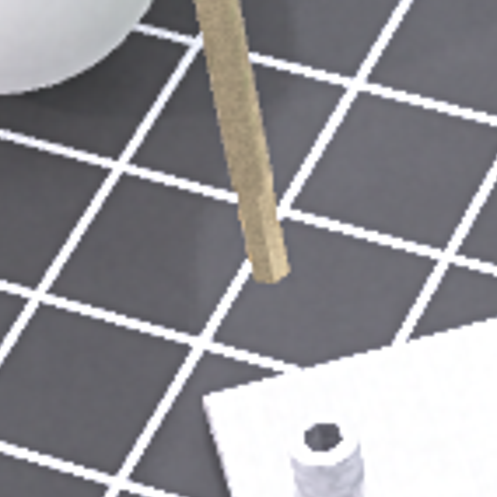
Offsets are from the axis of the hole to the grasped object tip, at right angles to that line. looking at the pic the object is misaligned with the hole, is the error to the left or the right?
to the left
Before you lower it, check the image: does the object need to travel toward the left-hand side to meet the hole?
No
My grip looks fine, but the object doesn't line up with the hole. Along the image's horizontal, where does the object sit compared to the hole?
To the left of it.
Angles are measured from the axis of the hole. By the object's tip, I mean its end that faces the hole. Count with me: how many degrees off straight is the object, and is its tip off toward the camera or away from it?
5 degrees, toward the camera.
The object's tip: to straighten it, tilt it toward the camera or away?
Away, by 5°.
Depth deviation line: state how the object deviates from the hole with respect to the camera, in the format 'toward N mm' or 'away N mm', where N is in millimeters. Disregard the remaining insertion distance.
away 7 mm
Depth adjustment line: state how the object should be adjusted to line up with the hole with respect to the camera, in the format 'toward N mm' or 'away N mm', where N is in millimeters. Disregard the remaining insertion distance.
toward 7 mm
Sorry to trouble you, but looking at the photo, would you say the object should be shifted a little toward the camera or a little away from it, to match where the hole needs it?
toward
